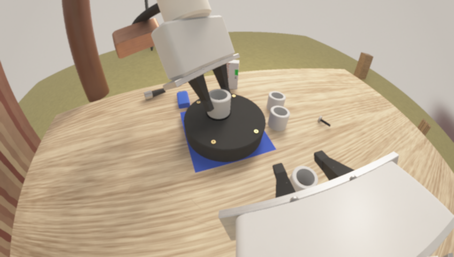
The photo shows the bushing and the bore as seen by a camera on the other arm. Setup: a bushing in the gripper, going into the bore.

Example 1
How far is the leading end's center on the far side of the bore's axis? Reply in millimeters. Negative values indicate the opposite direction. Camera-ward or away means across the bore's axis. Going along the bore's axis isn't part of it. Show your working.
Leading end at [218, 111], bore at [218, 111]
Gap along the axis ≈ 3.0 mm
Pushed straight in, it lands at [218, 112]
Its miss has a component of 1.0 px towards the camera
Scale that way ≈ 0.51 px/mm
Offset = 1.0 / 0.51 = 2.0 mm
Answer: -2.0
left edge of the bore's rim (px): [206, 111]
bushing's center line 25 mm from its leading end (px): [218, 94]
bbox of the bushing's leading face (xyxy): [207, 104, 229, 118]
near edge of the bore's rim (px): [218, 120]
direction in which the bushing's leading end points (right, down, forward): [-0.05, 0.69, 0.72]
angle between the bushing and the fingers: 27 deg
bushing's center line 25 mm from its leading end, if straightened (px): [218, 95]
